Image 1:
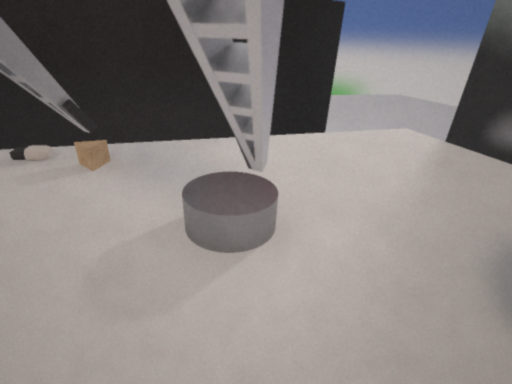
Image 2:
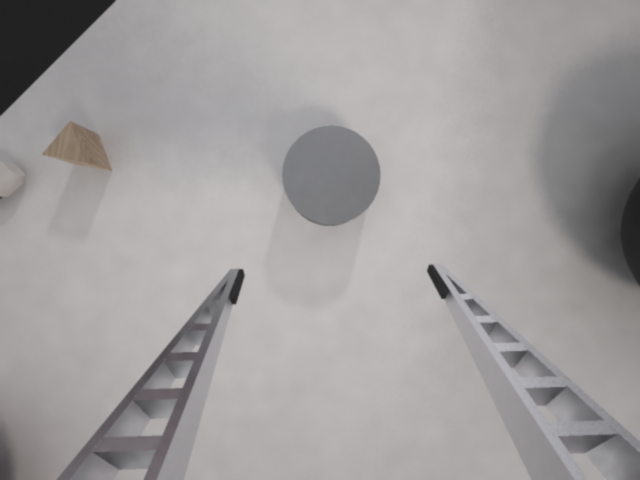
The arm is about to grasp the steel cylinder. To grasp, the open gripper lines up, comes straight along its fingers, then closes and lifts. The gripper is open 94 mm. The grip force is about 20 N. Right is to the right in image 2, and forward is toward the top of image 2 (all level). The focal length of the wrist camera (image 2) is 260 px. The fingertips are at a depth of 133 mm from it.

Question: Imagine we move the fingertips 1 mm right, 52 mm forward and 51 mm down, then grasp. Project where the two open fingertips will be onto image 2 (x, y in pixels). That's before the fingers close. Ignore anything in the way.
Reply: (265, 188) and (397, 186)

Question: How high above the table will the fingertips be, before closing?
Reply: 28 mm

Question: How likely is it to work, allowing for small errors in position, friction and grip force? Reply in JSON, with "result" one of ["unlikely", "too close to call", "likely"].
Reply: {"result": "too close to call"}

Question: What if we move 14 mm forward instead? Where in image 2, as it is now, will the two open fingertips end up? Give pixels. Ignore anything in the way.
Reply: (244, 243) and (427, 239)

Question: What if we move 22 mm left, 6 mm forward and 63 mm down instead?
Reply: (238, 252) and (363, 249)
